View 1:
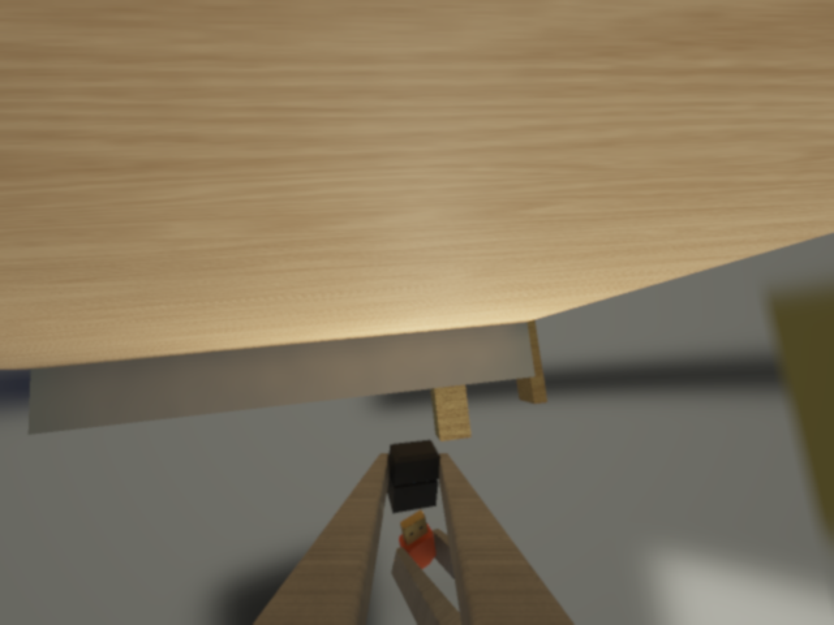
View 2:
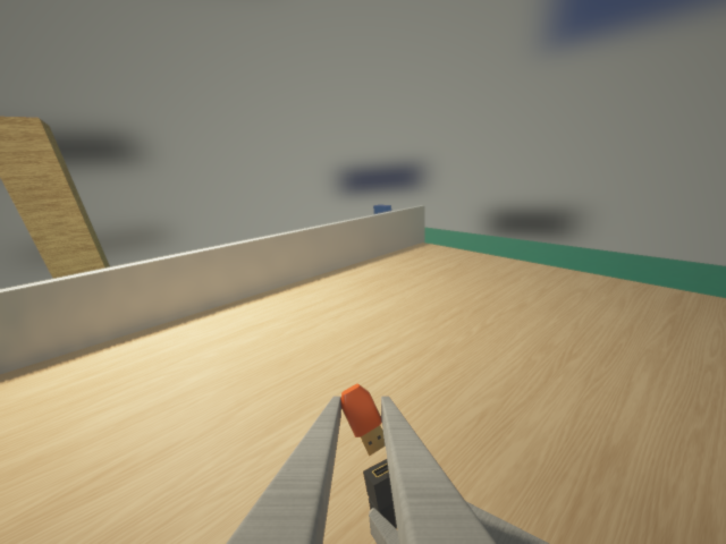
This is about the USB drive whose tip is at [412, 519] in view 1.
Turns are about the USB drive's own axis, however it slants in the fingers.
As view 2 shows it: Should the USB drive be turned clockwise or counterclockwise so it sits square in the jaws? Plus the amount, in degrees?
clockwise, 12°
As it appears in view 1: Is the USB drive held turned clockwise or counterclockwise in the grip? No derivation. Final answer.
clockwise
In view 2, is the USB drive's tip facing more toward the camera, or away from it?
away
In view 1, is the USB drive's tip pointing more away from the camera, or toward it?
toward
